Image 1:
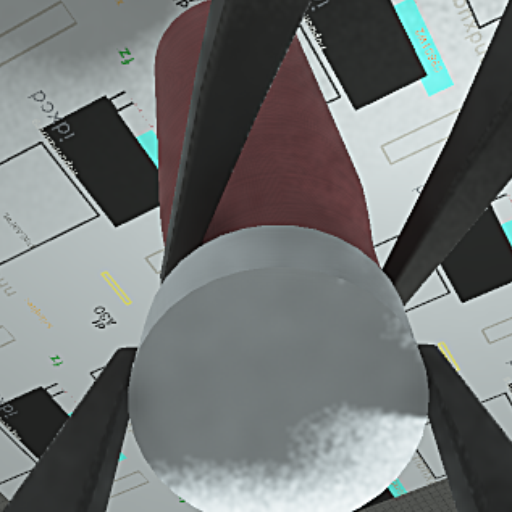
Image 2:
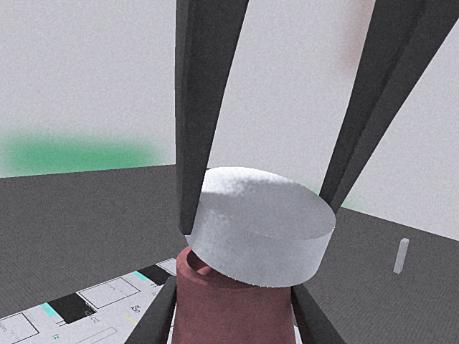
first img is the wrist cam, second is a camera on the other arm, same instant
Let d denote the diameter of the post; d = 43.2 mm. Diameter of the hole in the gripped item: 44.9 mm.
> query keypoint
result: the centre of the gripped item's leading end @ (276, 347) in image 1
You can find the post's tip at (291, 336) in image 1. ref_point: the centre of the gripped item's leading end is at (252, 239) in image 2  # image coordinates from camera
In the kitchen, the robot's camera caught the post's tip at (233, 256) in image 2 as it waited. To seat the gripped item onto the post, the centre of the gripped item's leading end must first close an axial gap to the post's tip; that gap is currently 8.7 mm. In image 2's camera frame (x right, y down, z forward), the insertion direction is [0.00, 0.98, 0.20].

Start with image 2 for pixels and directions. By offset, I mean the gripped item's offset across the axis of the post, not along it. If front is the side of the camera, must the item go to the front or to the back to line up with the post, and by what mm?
To the back, 4.2 mm.
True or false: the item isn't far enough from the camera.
True
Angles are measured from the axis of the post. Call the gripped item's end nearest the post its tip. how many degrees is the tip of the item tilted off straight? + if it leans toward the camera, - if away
-11°
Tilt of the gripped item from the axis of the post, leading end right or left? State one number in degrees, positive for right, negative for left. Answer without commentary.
-13
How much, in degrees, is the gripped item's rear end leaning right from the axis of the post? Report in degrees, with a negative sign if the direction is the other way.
+13
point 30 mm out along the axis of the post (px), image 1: (322, 468)
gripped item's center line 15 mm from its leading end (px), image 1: (278, 396)
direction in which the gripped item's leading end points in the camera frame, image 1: [-0.01, -0.26, 0.97]
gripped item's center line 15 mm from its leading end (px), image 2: (262, 203)
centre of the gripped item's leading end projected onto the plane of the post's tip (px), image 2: (251, 261)
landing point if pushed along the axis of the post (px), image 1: (270, 314)
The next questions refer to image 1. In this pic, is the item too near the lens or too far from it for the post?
Too near
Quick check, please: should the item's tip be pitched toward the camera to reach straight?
Yes
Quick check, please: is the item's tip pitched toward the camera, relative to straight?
No
